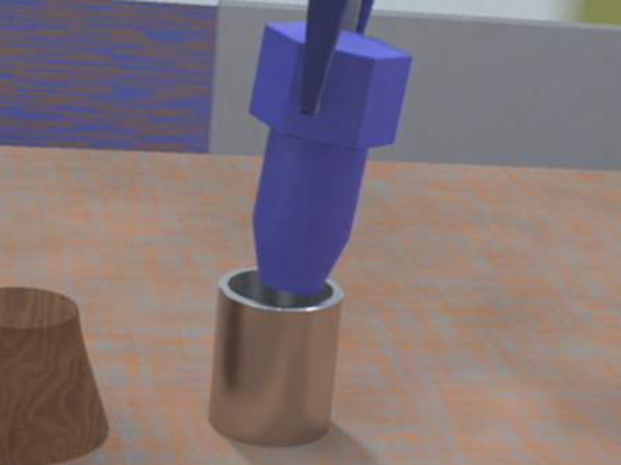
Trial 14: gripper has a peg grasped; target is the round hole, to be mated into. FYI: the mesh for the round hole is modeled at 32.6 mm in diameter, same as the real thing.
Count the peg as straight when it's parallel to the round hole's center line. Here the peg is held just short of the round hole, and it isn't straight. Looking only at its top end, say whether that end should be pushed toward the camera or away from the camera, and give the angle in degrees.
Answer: Toward the camera, 2°

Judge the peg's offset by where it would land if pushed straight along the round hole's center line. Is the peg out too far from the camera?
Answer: No

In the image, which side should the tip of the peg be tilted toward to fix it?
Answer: Right

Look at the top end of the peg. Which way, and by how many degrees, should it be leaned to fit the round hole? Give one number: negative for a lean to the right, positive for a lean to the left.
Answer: +6°

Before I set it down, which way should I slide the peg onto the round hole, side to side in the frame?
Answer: Left
